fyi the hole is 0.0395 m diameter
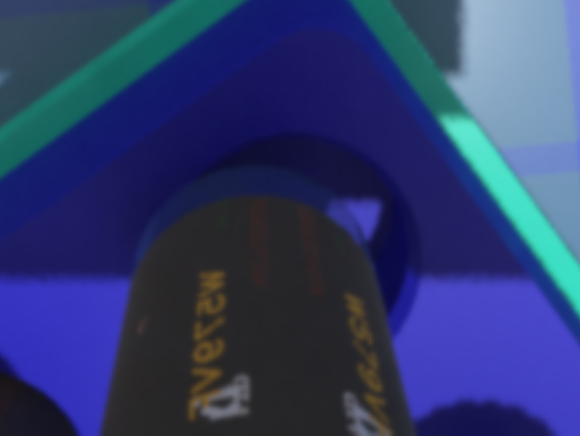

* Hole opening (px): (295, 259)
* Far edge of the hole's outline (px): (298, 375)
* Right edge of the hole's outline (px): (411, 256)
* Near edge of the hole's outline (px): (292, 143)
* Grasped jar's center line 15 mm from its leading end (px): (255, 360)
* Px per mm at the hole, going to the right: 5.9
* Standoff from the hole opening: 3.8 mm
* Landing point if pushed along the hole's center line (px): (253, 249)
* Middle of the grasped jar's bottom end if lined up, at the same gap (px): (296, 277)
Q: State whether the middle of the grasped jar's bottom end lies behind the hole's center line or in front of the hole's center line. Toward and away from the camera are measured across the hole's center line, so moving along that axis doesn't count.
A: In front
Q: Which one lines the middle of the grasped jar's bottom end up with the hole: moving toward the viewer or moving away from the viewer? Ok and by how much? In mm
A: 1.8 mm away
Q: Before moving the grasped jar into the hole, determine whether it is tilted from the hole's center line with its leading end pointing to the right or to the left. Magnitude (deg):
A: 2° left
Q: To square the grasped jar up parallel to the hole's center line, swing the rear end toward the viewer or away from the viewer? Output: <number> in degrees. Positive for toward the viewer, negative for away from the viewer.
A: 5
